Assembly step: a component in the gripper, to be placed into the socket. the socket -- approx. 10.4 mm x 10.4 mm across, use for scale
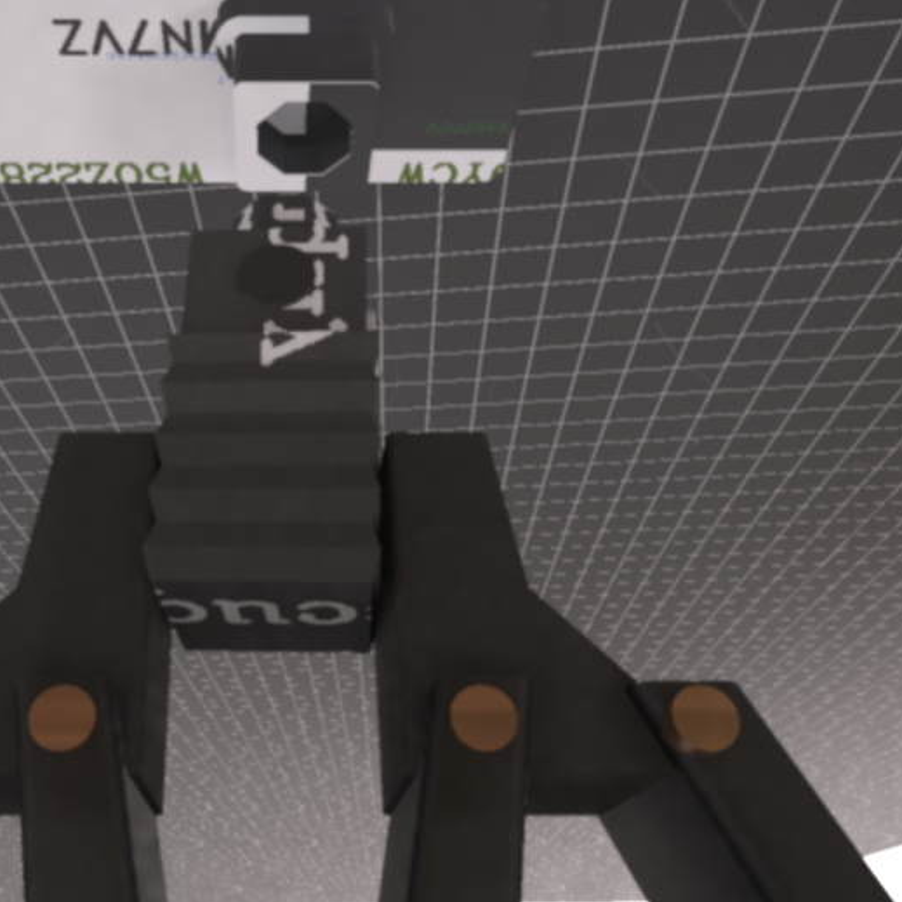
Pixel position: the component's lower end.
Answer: [286, 229]
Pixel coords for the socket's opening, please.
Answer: [304, 140]
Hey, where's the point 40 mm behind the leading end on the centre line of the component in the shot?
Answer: [269, 601]
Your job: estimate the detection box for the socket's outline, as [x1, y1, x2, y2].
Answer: [256, 102, 352, 175]
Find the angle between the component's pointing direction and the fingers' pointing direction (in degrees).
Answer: 2 deg
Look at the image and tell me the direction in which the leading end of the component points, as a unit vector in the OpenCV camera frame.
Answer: [0.04, -0.89, 0.45]
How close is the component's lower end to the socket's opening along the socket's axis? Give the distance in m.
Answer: 0.0153 m
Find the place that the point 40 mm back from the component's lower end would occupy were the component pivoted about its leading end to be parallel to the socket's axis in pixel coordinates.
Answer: [289, 602]
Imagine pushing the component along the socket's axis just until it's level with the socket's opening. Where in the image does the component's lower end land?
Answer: [285, 119]
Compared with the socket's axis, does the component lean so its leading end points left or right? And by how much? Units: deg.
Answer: Right, 2 deg
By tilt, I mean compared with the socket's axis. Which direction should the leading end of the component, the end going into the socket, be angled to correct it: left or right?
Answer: left
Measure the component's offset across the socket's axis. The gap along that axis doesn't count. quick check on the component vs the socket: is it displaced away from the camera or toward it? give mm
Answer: toward the camera, 3.0 mm
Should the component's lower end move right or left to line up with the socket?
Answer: Right
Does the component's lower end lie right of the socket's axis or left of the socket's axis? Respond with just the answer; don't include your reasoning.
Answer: Left
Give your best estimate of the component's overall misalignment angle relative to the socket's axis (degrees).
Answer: 2 deg
